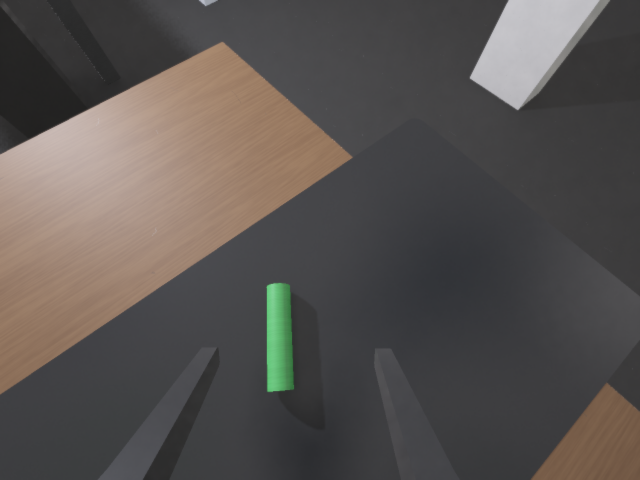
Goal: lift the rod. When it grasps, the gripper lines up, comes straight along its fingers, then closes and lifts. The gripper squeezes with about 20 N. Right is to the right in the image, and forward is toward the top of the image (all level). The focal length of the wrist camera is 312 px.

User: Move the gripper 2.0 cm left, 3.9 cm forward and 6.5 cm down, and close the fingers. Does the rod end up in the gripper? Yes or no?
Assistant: No

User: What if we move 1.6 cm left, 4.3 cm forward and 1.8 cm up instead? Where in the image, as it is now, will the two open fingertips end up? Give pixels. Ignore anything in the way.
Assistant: [184, 254] and [339, 255]

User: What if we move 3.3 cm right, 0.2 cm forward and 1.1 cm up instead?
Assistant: [289, 347] and [455, 348]
